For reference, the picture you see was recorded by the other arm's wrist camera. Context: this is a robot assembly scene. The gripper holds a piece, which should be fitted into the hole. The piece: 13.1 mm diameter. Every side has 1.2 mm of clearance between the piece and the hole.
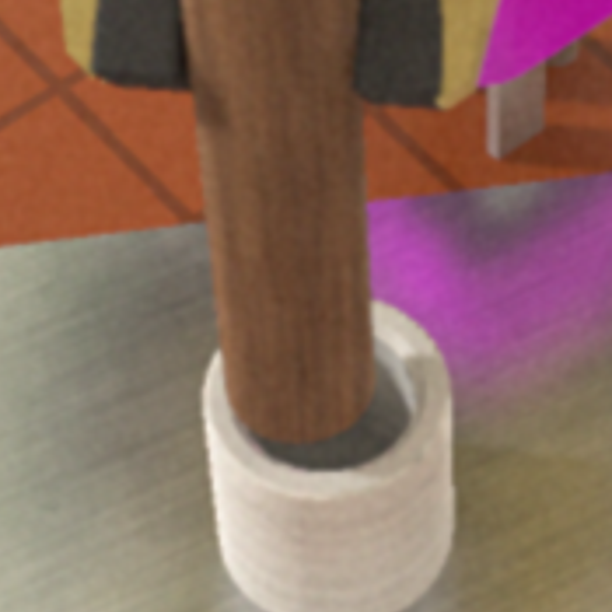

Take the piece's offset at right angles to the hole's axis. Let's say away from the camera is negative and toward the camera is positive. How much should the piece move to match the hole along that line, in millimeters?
-1 mm
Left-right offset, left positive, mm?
2 mm
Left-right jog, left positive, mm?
-2 mm
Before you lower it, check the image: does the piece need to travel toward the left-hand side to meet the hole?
No
